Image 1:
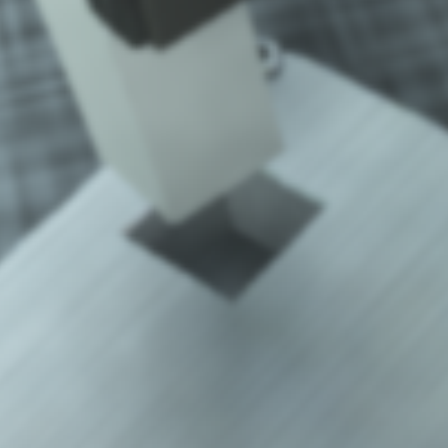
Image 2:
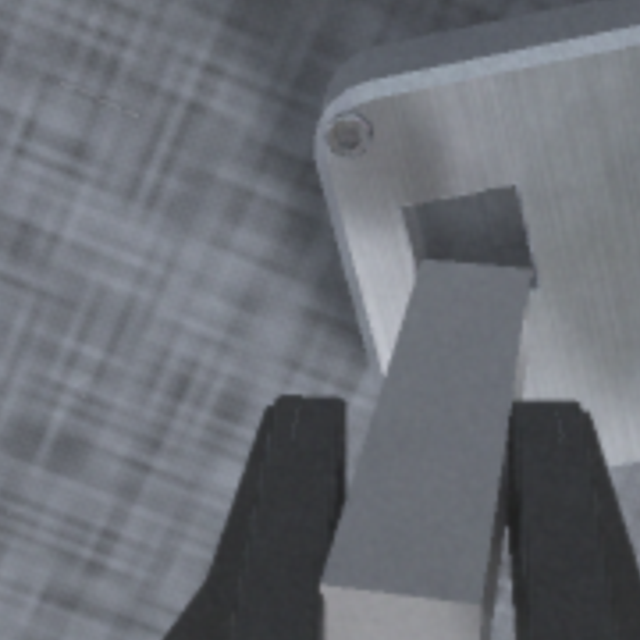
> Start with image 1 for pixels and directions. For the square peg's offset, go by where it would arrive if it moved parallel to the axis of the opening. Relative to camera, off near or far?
Near

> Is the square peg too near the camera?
Yes

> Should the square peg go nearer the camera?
No

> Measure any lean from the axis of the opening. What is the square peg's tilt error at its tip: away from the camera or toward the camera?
The tip is off by 6° toward the camera.

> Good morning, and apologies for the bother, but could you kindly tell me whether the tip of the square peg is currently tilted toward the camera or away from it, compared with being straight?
Toward

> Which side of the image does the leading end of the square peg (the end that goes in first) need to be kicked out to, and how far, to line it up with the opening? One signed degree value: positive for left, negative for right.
5°

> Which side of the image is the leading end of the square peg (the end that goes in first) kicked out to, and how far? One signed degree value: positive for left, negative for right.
-5°

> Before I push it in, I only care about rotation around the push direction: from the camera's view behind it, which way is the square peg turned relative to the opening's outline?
Clockwise

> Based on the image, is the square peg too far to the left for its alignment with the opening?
Yes

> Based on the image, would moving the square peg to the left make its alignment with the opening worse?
Yes

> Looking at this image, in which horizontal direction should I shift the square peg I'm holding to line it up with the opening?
To the right.
